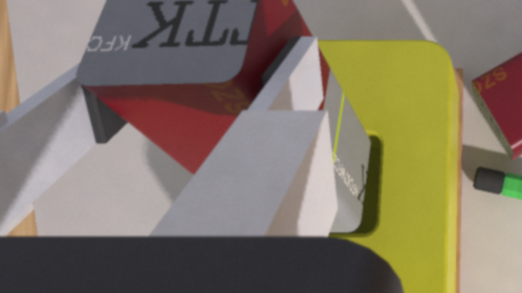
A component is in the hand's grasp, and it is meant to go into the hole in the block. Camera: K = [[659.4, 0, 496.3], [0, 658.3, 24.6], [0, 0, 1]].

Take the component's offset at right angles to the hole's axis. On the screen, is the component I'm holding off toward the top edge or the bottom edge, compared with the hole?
bottom
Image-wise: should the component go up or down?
Up
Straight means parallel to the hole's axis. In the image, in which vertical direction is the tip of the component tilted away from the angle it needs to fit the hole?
Down
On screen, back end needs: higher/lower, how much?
Lower, 15.4°
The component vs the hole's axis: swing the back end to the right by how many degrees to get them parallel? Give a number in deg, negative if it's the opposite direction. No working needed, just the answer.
+3.8
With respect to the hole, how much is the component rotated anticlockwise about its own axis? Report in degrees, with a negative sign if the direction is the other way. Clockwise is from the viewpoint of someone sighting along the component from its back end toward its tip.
0.0
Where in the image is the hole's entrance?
(329, 182)
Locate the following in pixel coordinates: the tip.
(315, 181)
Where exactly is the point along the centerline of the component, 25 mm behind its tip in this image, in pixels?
(288, 147)
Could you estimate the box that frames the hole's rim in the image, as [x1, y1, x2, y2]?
[274, 133, 381, 234]
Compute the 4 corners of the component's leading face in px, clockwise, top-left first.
(276, 135), (371, 133), (359, 232), (255, 233)
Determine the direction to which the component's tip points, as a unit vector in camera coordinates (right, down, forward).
[0.07, 0.56, 0.83]
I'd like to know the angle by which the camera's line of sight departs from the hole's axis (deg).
14.7
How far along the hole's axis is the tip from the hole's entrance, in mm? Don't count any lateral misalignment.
Unclear when looking along the axis: roughly 0 to 21 mm. A look from the side would settle it.
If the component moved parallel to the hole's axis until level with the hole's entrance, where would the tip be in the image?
(325, 184)
